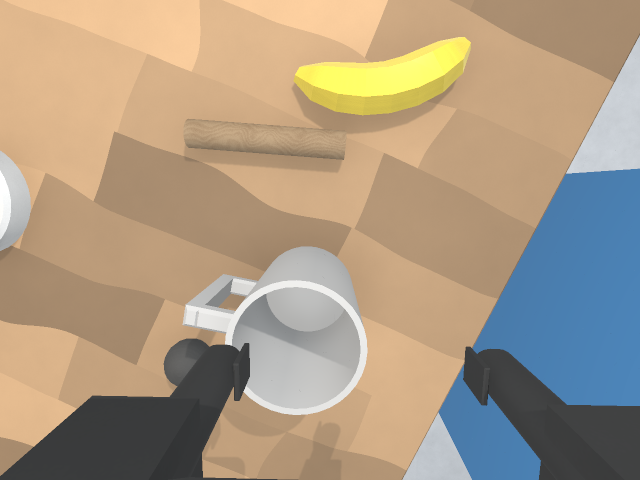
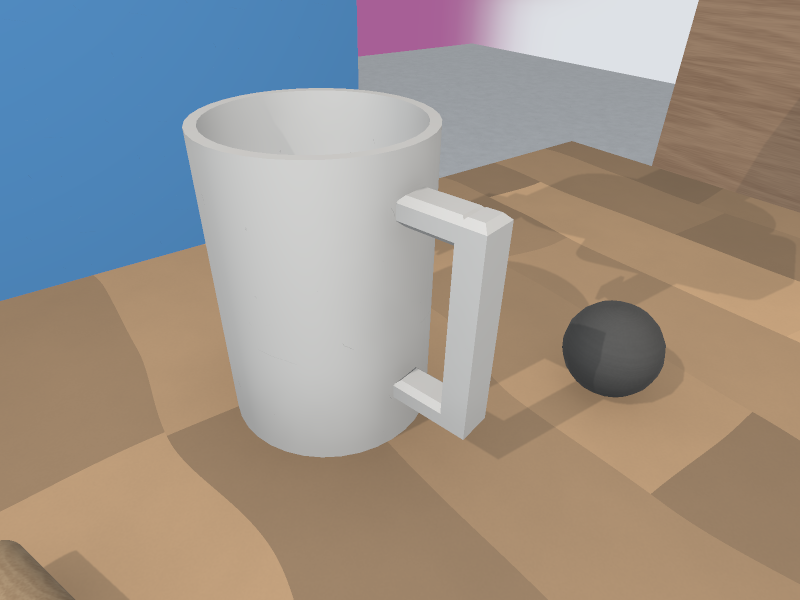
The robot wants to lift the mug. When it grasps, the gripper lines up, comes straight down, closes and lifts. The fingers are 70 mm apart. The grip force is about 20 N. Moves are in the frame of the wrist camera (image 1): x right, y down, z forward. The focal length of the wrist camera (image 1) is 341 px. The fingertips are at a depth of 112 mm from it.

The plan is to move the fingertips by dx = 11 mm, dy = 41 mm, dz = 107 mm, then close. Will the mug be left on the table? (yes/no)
yes

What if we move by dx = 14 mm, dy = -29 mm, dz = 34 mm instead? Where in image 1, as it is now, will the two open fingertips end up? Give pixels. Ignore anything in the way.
(298, 264) and (462, 266)

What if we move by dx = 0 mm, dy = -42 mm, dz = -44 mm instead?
(204, 228) and (559, 232)

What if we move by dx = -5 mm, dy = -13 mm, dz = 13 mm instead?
(244, 312) and (436, 315)
